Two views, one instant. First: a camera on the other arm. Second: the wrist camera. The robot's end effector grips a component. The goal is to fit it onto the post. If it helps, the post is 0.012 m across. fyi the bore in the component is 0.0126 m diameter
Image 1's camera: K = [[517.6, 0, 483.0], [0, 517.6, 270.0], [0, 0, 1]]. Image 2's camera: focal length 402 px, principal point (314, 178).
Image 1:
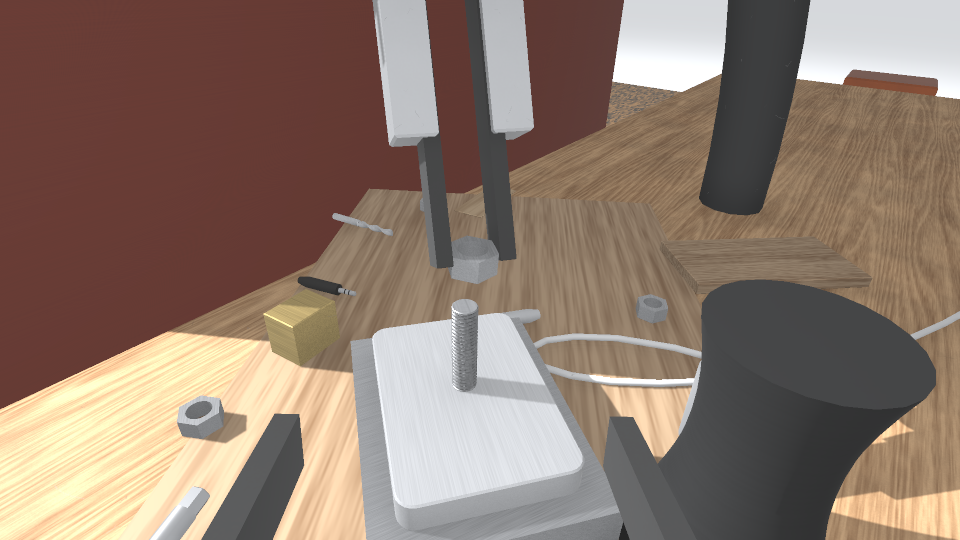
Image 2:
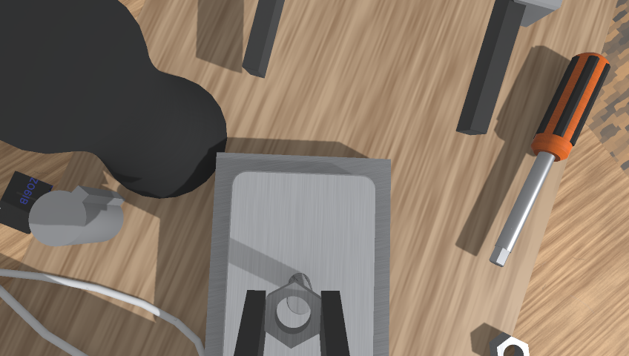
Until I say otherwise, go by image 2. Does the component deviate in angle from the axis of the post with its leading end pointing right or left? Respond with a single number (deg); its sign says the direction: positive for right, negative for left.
1
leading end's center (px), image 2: (293, 310)
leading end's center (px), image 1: (471, 269)
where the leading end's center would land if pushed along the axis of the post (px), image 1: (471, 304)
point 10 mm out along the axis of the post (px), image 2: (300, 305)
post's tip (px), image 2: (300, 300)
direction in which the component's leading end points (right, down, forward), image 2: [-0.02, 0.16, 0.99]
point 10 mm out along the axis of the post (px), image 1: (465, 286)
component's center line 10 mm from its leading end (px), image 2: (292, 314)
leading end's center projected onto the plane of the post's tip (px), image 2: (293, 300)
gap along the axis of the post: 18 mm

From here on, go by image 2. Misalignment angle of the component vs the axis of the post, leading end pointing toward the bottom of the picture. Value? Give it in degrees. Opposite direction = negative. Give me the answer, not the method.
3

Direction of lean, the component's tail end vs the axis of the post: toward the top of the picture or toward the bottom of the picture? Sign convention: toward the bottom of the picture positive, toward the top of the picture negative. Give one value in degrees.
-3
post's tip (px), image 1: (464, 305)

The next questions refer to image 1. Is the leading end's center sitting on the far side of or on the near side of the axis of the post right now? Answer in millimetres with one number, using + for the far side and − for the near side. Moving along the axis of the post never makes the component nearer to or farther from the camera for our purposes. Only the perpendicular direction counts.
1

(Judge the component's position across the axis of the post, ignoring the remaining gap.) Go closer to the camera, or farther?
Closer.

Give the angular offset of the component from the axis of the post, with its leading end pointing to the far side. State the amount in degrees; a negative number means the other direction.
2
